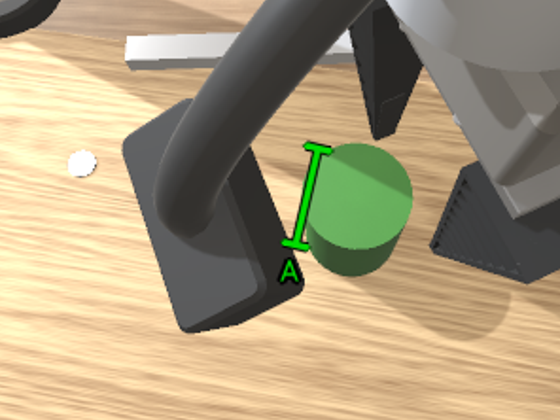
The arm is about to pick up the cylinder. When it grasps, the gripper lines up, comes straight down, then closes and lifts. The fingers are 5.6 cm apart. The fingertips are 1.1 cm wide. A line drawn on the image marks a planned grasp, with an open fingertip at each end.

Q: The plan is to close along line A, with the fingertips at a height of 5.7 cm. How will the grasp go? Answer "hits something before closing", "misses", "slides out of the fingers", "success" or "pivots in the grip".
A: slides out of the fingers
